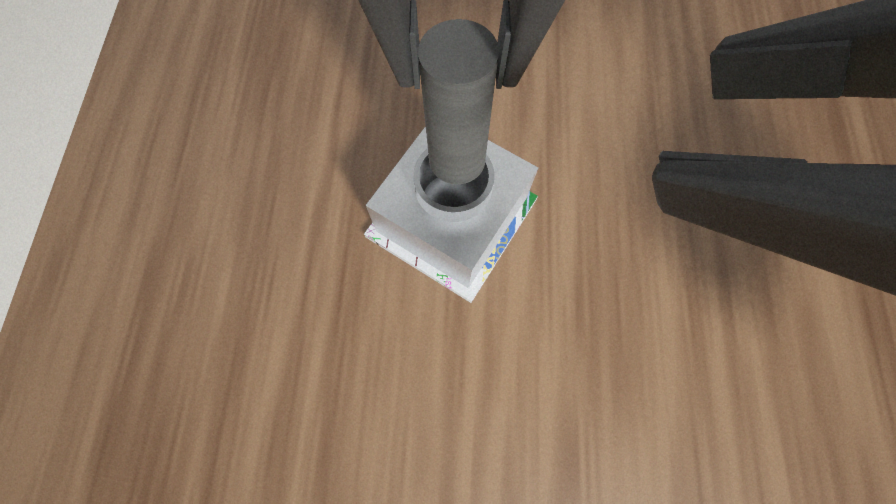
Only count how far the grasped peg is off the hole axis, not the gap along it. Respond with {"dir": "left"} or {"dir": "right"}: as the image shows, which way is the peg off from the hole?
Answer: {"dir": "right"}
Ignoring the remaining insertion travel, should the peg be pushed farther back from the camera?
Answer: No.
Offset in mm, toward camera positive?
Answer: -6.3 mm
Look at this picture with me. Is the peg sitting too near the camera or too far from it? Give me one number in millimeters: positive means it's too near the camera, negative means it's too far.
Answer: -6.3 mm
